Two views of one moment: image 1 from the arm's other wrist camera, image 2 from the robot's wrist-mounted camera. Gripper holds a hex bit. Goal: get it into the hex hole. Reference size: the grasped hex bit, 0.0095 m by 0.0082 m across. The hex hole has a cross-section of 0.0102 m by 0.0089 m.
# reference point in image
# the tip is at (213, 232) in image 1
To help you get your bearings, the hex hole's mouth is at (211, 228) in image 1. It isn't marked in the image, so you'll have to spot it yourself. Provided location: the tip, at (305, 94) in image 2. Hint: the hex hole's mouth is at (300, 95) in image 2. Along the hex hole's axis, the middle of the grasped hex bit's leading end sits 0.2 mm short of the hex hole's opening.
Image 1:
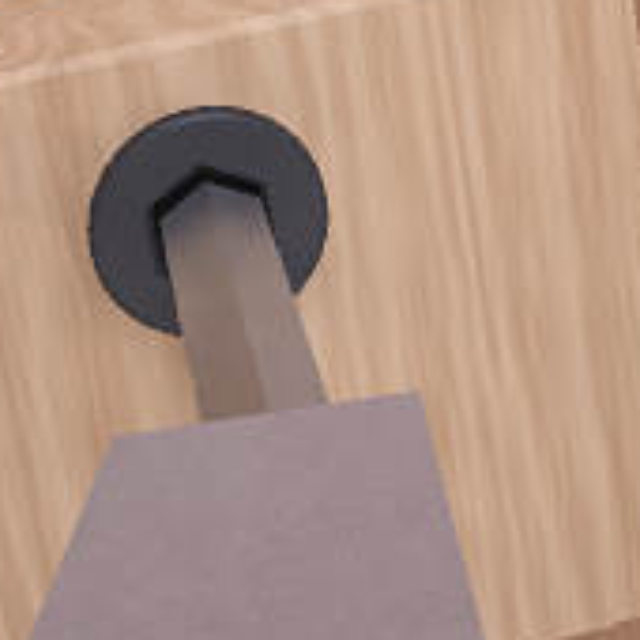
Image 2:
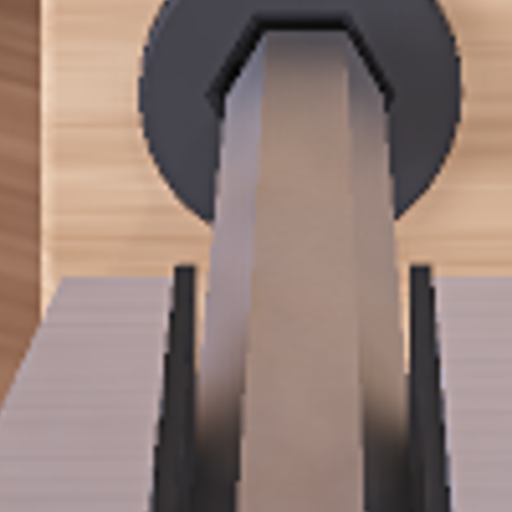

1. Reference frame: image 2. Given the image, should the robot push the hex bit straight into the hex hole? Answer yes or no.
Yes. It's lined up and straight, so push it straight in.
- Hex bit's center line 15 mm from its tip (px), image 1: (238, 325)
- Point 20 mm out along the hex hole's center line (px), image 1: (244, 356)
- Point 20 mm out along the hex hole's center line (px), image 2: (298, 231)
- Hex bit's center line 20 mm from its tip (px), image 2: (303, 228)
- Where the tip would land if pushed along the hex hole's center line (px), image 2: (305, 93)
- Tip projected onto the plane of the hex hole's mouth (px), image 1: (213, 231)
